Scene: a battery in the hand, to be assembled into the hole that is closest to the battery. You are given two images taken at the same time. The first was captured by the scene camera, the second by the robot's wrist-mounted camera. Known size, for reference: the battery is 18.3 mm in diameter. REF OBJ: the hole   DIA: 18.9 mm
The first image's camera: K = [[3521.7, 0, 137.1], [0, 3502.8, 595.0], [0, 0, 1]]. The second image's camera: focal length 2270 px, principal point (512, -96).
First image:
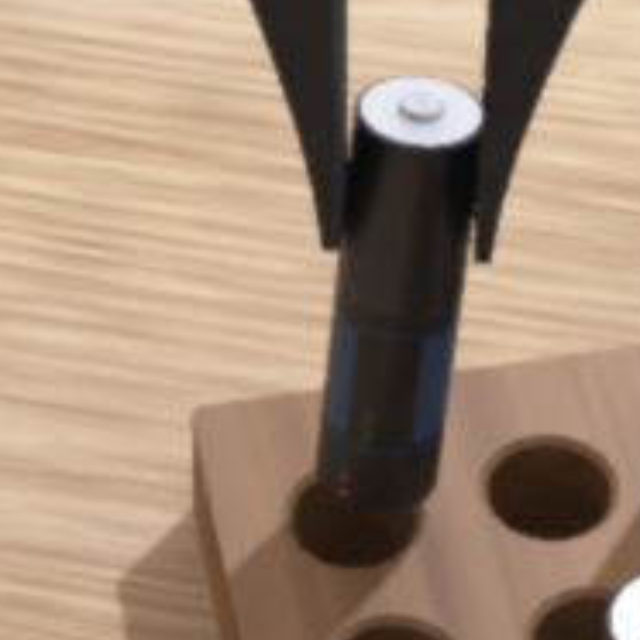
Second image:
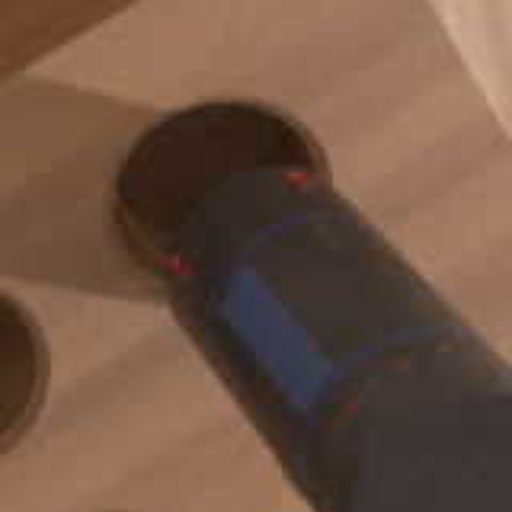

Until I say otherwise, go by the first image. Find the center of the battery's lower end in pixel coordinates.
(376, 474)
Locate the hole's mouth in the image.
(353, 515)
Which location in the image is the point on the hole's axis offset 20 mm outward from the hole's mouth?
(356, 428)
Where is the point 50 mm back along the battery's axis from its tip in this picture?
(410, 200)
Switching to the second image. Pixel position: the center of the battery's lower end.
(261, 260)
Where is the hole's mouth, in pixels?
(219, 202)
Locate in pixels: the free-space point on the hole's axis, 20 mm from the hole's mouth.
(255, 301)
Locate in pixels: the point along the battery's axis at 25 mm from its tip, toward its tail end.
(372, 391)
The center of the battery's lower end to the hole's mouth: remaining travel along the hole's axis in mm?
7.6 mm
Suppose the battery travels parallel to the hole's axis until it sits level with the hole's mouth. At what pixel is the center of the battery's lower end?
(248, 224)
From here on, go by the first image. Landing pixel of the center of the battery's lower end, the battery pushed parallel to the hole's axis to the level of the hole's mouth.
(374, 506)
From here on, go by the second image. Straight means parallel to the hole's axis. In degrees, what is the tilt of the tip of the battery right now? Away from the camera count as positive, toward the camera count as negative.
-4°
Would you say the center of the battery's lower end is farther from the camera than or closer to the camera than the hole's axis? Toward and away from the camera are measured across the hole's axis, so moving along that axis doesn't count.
farther
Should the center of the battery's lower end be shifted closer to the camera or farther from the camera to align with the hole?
closer
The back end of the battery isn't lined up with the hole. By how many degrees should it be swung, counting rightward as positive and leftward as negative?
-10°
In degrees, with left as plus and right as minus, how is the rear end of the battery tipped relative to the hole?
-10°
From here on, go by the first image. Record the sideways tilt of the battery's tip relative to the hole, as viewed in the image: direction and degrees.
Left, 4°
